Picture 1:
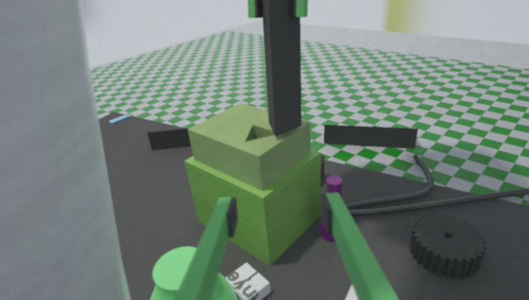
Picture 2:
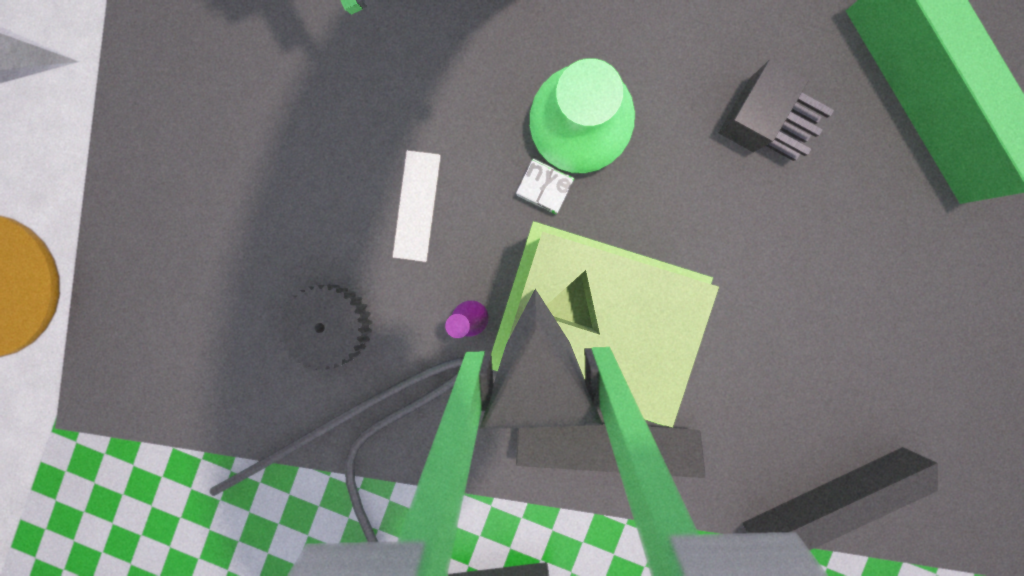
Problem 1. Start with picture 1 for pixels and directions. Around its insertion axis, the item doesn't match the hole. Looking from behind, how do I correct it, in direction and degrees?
Clockwise by 20.3°
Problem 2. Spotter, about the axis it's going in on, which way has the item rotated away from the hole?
Counterclockwise
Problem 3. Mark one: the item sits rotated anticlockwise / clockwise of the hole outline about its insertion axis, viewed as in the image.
anticlockwise
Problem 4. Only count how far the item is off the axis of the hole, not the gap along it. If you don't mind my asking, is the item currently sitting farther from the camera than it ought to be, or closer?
farther
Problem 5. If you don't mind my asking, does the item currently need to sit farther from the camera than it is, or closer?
closer
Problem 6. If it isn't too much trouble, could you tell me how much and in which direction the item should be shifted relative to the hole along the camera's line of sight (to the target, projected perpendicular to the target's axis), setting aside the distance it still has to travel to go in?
0.6 mm toward the camera
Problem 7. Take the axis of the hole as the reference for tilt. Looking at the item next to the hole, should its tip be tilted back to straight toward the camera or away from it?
Its tip should be tilted back away from the camera.
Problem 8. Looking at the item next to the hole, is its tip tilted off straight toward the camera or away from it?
Its tip is tilted off toward the camera.
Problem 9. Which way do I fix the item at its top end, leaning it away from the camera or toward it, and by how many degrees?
Toward the camera, 2.5°
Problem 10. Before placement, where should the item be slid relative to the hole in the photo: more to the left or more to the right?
It should be slid more to the left.
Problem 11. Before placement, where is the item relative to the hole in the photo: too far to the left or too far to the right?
It's too far to the right.
